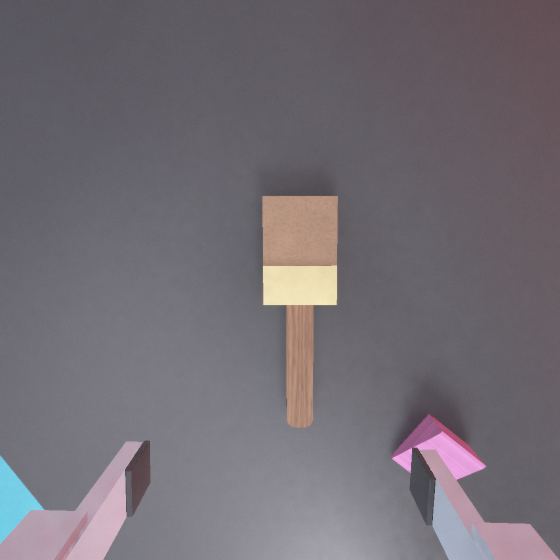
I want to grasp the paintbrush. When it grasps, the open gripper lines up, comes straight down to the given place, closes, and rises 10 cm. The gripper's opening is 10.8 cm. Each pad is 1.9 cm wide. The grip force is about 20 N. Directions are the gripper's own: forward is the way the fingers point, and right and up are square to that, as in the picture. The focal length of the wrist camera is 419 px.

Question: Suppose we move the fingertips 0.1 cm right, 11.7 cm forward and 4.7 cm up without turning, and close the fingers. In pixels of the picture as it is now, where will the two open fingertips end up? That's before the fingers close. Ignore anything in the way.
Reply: (206, 300) and (365, 304)

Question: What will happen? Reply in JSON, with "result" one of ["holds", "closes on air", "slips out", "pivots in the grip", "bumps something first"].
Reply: {"result": "holds"}
